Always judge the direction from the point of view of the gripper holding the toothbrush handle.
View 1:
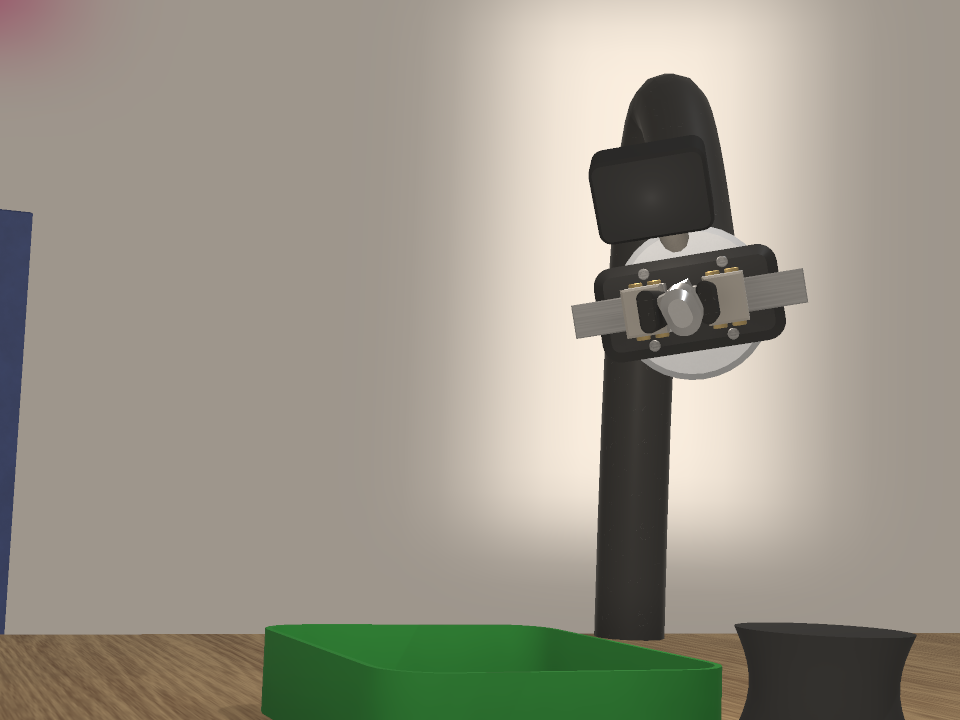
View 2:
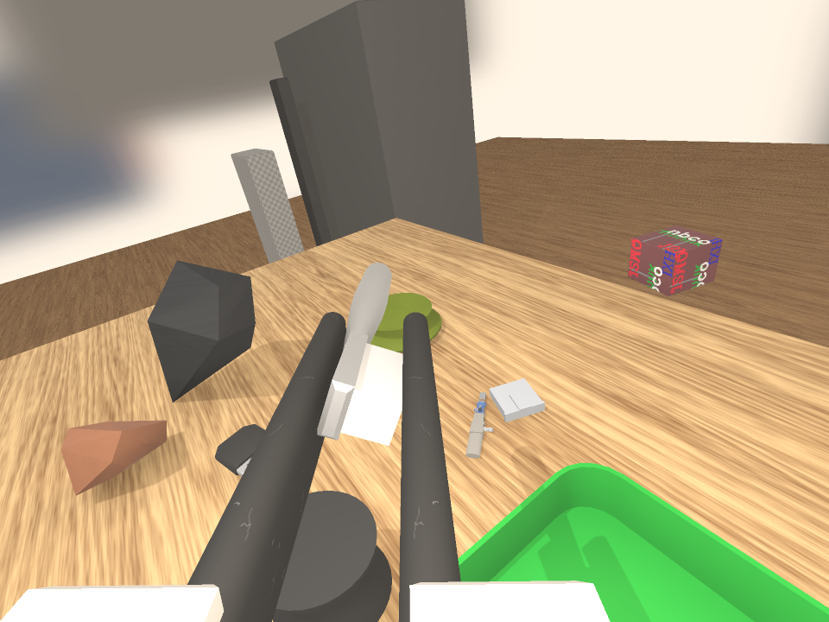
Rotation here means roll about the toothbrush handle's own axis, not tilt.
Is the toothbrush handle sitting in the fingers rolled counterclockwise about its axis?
no
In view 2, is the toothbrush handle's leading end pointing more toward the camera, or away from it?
away
